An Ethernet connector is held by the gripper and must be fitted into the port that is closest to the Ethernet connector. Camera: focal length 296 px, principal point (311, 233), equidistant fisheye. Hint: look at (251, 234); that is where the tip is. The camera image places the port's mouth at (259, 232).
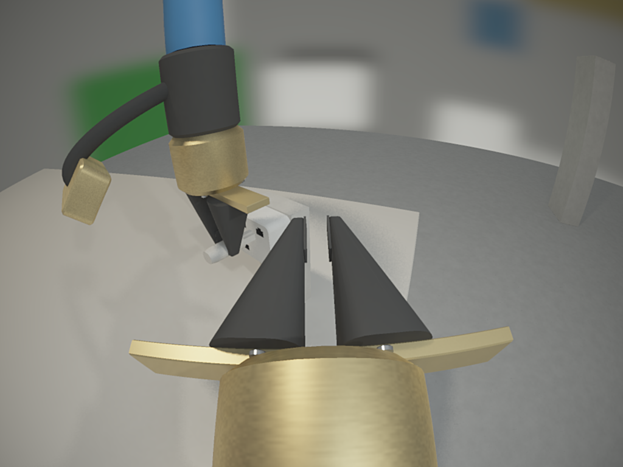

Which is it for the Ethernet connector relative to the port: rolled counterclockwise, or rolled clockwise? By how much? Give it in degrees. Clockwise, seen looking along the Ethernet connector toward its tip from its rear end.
Unclear from this view: probably between 31° clockwise and 10° counterclockwise. I'd look again from closer, or from another side.
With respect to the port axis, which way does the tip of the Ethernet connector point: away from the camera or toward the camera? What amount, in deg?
away, 3°
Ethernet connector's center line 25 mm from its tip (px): (232, 244)
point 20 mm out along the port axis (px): (244, 240)
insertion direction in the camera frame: [0.67, -0.39, 0.62]
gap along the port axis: 8.6 mm
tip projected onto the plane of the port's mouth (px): (258, 231)
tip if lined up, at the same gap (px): (253, 236)
